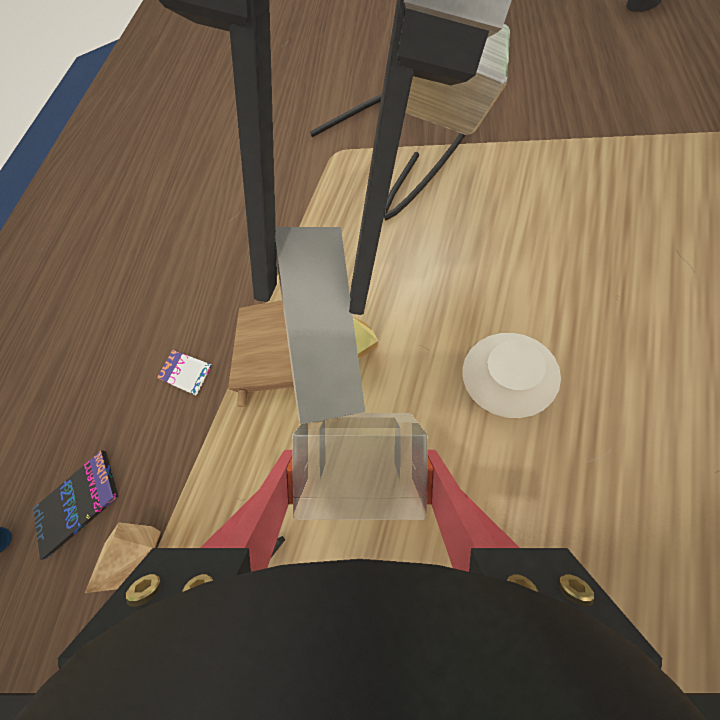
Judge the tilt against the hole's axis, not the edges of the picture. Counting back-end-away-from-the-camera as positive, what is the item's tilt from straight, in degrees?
2 degrees

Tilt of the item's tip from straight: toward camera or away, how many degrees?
Toward, 2°

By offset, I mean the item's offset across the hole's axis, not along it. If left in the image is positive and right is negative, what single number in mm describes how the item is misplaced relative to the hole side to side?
+9.2 mm

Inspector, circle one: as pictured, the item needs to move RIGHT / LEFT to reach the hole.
Right

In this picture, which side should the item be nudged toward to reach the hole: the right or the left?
It should be nudged toward the right.

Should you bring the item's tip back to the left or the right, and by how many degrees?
The left, 7°

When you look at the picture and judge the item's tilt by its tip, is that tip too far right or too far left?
The tip is too far right.

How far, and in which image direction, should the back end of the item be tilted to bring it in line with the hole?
7° to the right
